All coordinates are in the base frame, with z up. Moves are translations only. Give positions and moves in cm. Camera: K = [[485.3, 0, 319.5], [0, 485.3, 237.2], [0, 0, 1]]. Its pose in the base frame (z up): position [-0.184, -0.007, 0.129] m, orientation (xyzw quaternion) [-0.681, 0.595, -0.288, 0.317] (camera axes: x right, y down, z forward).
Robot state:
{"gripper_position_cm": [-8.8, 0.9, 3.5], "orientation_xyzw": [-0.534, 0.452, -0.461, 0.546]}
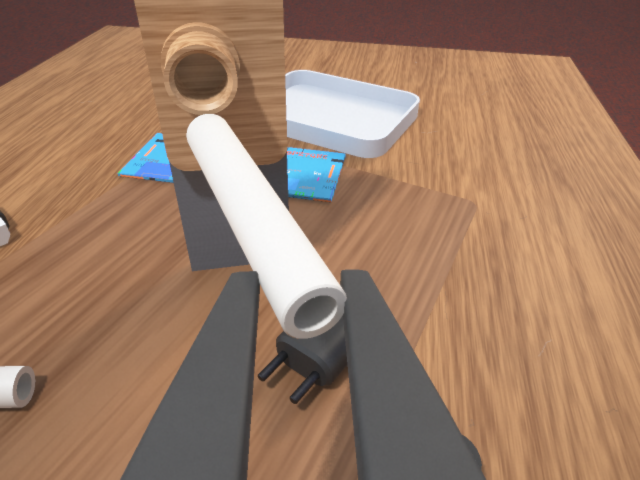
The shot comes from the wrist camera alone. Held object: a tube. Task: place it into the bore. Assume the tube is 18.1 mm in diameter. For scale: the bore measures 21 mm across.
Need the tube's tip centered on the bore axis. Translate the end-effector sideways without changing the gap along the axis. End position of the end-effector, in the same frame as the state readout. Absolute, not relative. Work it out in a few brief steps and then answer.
Now at [-8.8, 0.9, 3.5]
Move by [0.0, 0.0, 2.0]
x: -8.8 + 0.0 = -8.8
y: 0.9 + 0.0 = 0.9
z: 3.5 + 2.0 = 5.5
=> [-8.8, 0.9, 5.5]
